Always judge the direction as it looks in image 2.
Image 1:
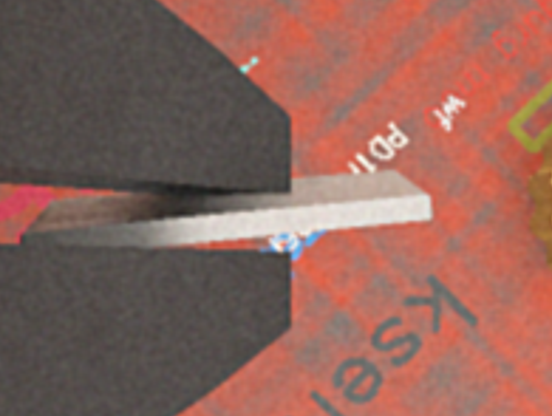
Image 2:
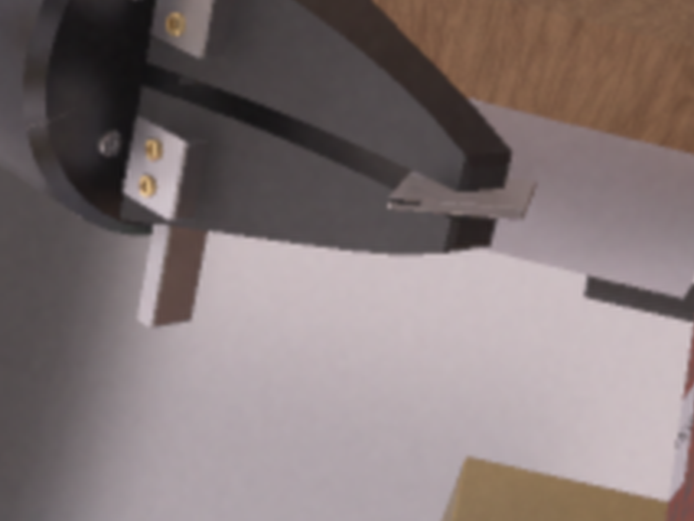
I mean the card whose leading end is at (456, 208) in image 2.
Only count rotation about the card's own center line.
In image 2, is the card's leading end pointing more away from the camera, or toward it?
Toward
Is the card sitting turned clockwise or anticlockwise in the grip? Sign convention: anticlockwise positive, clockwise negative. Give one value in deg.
9
